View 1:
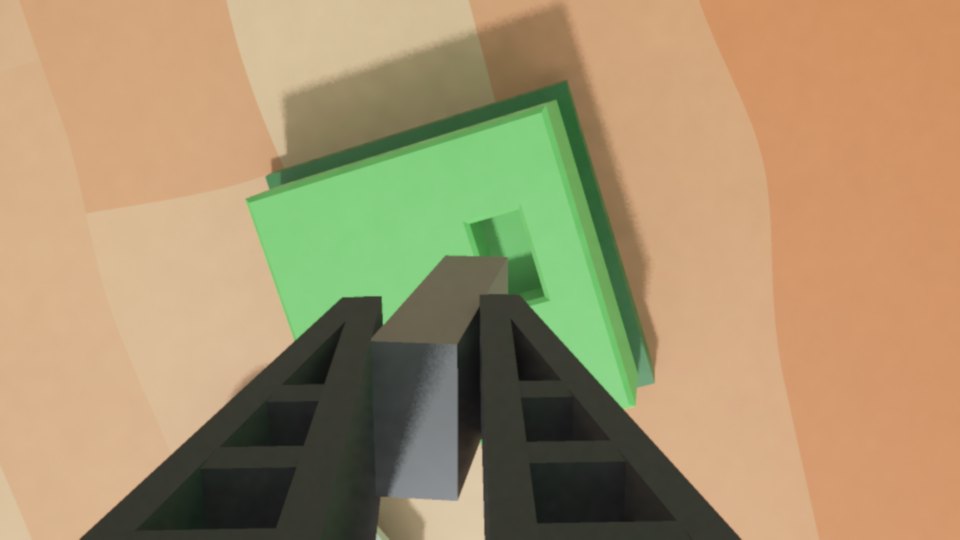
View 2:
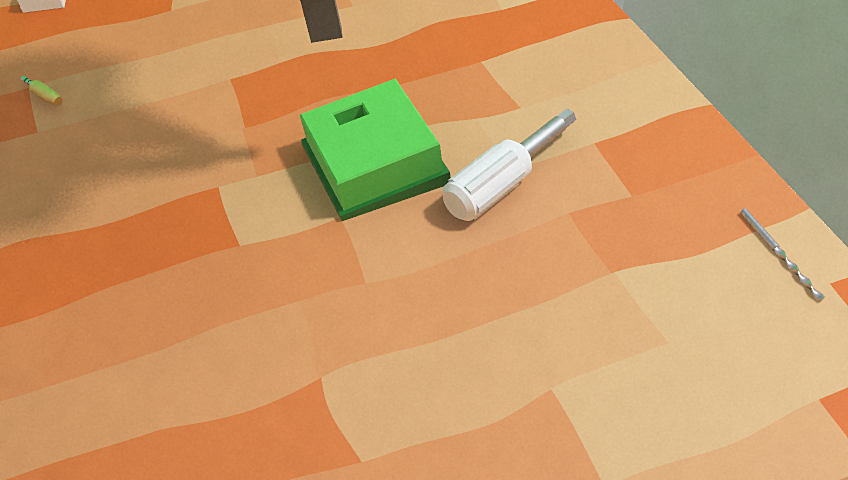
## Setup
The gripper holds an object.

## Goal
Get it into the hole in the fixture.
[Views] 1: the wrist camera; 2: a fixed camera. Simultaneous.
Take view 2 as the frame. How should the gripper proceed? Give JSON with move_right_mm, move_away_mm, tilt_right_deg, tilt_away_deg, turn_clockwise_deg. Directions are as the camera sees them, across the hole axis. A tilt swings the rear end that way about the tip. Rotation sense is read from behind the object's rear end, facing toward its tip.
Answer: {"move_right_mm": 2.8, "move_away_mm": -3.5, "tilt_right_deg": 0, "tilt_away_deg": -2, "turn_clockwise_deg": -18}
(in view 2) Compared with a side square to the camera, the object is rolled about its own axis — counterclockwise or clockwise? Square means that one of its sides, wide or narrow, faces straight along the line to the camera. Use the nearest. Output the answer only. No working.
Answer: clockwise
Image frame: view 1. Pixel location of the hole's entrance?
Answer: x=506, y=261
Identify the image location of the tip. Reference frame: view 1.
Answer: x=476, y=313
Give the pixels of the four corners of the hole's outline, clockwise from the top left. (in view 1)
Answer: x=468, y=224, x=517, y=210, x=544, y=297, x=495, y=310
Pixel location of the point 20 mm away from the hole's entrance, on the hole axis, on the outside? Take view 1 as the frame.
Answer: x=490, y=283
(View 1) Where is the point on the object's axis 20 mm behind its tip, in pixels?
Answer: x=454, y=352
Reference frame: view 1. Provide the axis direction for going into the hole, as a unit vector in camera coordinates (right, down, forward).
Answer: [0.16, -0.20, 0.97]
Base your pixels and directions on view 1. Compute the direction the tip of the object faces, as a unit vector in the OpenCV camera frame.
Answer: [0.14, -0.20, 0.97]
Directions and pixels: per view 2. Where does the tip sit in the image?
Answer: x=326, y=35
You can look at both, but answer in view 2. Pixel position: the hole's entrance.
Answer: x=350, y=113
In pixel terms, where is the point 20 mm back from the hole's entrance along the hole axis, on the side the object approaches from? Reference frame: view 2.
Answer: x=344, y=86
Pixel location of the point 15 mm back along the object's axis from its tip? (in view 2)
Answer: x=320, y=10
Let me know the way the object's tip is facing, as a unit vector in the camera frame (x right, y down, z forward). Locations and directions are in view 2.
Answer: [0.11, 0.64, 0.76]
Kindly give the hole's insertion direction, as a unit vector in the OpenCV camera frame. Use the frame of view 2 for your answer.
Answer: [0.11, 0.62, 0.78]
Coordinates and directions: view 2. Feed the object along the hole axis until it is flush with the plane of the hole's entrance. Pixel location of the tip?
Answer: x=344, y=110
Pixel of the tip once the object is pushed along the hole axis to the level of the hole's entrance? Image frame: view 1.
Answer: x=523, y=245
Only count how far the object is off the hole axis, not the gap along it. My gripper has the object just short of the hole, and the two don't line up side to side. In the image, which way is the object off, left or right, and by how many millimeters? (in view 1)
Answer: Right, 3.2 mm
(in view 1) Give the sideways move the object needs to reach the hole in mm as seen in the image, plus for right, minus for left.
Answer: -3.2 mm
